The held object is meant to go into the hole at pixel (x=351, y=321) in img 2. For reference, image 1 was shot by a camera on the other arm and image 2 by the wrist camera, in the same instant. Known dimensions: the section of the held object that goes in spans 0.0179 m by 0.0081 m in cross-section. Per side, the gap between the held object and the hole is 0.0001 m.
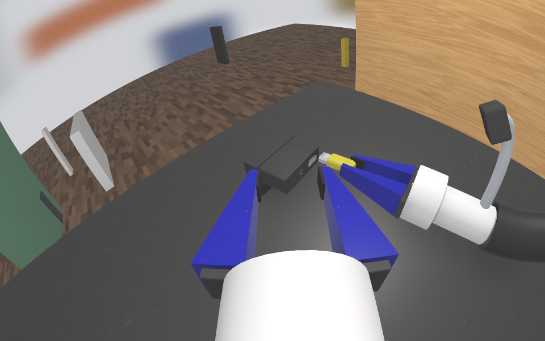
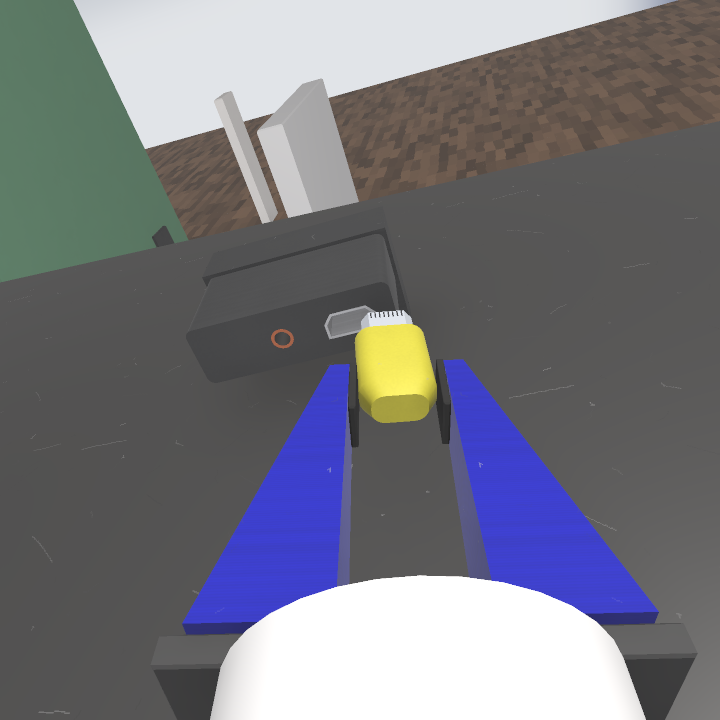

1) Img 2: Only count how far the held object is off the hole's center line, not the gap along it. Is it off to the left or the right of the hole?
right

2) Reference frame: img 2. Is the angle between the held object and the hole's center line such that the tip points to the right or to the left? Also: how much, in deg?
Left, 2.2°

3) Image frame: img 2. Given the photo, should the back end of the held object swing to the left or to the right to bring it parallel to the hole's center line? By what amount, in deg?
Left, 2.2°

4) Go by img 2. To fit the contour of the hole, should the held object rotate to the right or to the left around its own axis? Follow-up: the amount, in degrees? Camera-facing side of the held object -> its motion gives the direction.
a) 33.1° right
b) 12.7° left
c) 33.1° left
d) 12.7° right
b

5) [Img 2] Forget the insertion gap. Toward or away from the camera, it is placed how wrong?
Too much toward the camera
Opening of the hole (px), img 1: [312, 160]
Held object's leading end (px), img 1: [321, 156]
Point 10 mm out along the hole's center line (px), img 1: [318, 162]
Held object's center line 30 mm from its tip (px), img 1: [340, 163]
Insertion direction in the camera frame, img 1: [-0.77, -0.35, 0.54]
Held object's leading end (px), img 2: [386, 321]
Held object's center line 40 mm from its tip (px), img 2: [397, 389]
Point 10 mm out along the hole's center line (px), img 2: [351, 336]
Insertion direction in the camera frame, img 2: [-0.01, -0.57, 0.82]
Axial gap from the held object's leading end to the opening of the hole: 6.4 mm
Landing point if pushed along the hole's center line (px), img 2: [385, 312]
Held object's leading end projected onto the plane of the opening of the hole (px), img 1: [317, 154]
